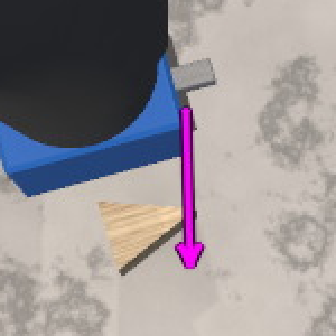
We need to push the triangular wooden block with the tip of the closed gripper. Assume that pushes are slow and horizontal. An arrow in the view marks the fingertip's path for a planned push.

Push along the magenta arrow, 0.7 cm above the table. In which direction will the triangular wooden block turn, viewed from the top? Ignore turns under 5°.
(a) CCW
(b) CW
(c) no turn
b
